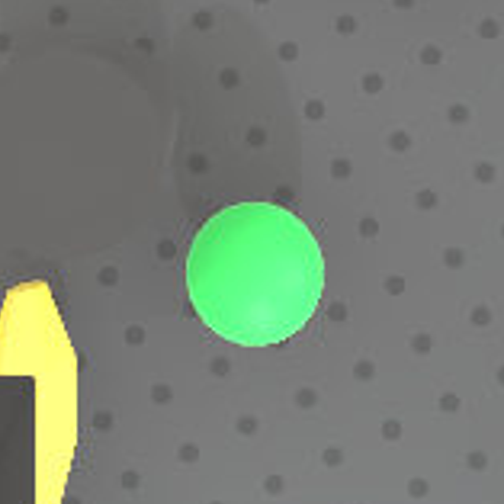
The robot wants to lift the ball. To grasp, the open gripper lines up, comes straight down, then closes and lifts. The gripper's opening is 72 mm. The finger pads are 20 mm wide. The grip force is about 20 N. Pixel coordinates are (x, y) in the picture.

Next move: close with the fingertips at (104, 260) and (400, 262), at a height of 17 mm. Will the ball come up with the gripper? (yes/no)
yes
